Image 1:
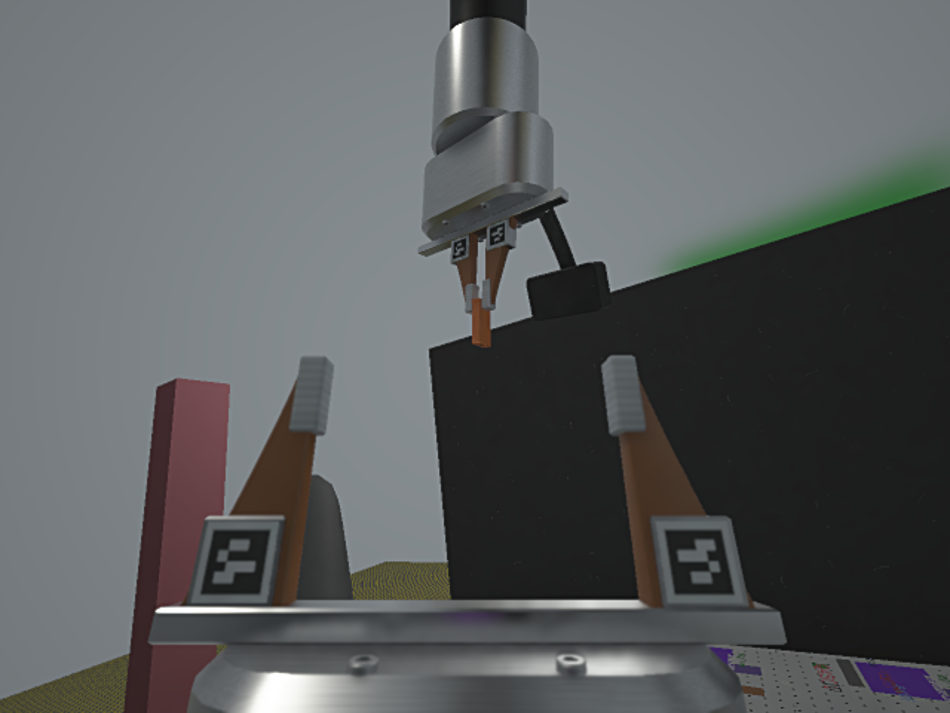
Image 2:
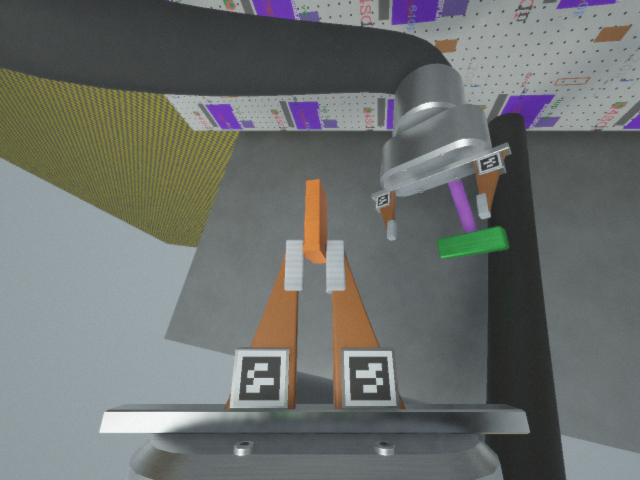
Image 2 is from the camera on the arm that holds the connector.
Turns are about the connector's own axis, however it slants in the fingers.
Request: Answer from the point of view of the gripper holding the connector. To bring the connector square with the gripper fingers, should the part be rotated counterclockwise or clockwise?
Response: Clockwise
